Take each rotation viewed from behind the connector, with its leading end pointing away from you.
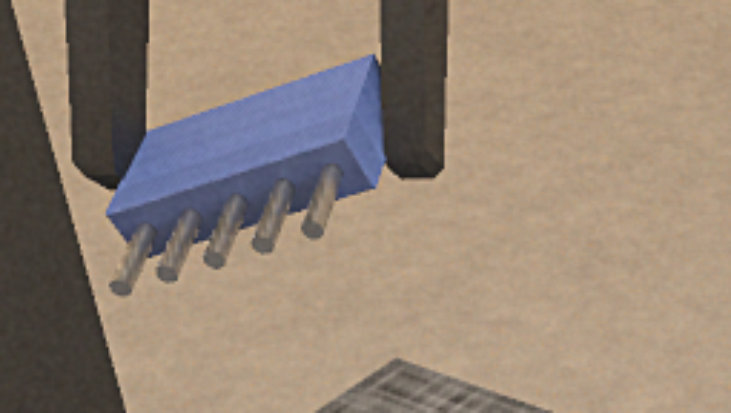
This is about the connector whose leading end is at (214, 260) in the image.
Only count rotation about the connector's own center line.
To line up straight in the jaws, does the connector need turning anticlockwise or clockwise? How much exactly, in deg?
16° anticlockwise
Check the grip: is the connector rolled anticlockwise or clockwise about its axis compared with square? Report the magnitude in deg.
16° clockwise
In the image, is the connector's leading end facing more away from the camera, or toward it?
Toward
